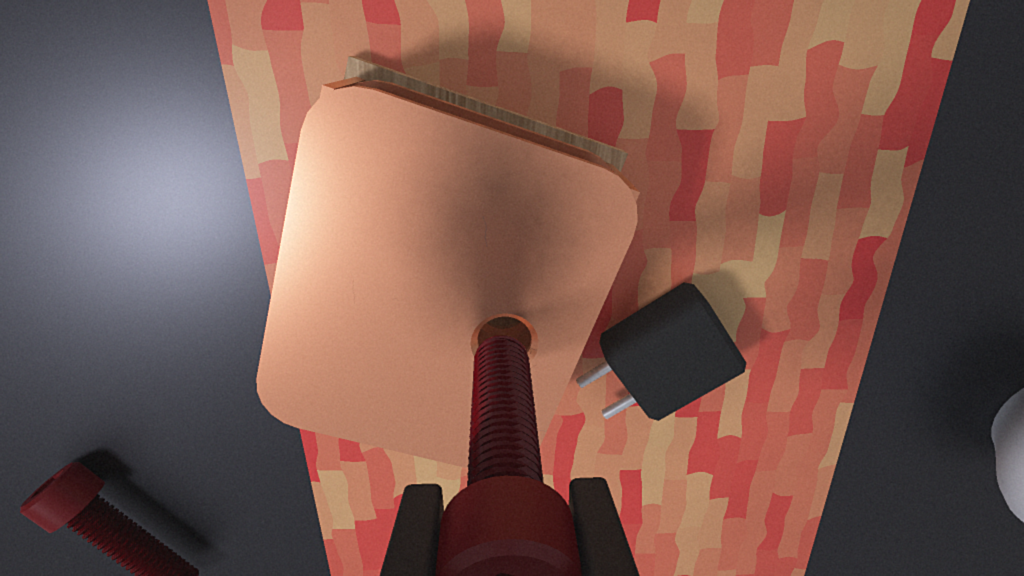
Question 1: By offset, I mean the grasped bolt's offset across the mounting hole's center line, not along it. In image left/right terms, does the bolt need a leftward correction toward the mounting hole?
No

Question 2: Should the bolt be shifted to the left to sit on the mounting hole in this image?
No

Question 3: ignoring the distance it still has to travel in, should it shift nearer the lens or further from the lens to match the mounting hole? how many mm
further from the lens, 0.8 mm
